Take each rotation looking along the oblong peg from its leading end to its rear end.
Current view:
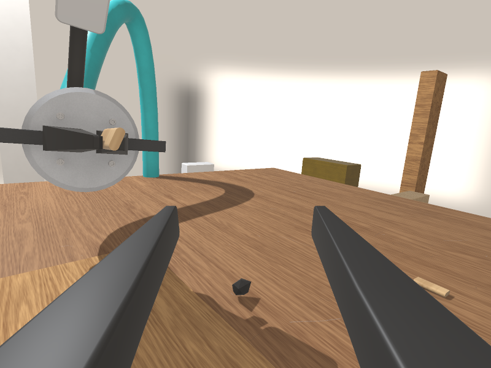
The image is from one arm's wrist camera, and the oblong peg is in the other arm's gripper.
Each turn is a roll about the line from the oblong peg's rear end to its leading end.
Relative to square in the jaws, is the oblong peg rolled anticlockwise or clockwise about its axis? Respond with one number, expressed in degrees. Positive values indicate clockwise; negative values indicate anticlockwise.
22
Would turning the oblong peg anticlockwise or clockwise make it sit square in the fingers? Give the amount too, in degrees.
22 deg anticlockwise
